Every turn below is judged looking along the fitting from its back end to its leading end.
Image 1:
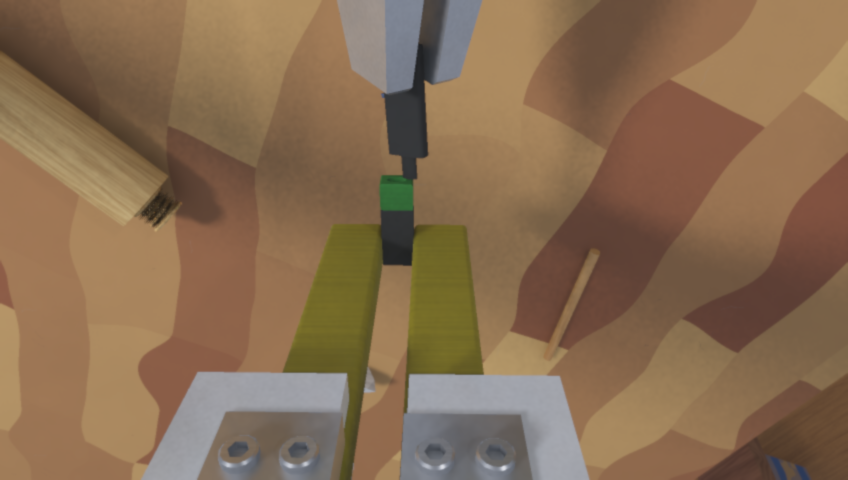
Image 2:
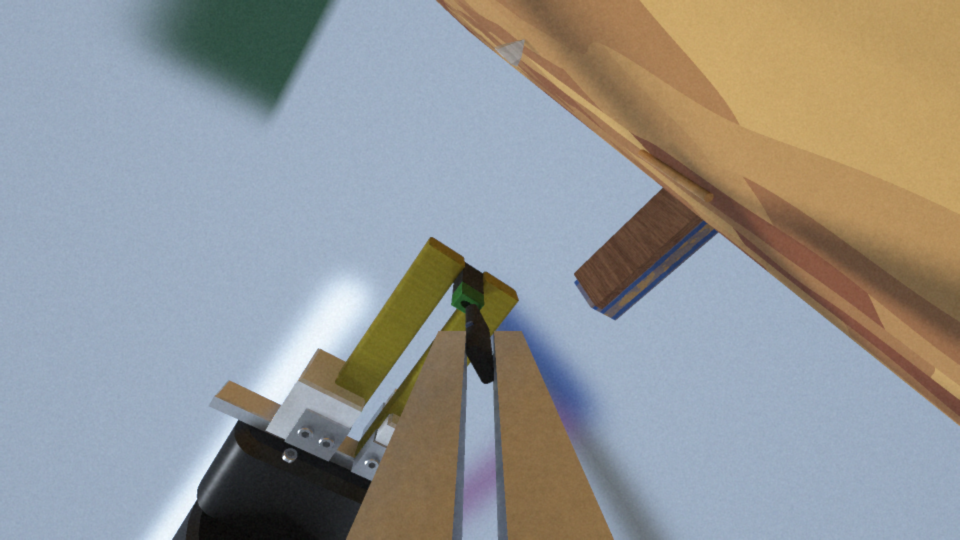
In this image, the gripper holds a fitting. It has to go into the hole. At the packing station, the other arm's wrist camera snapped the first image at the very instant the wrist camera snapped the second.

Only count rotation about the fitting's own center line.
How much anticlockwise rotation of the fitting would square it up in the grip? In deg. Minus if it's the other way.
-26
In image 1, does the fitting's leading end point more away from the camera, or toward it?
away
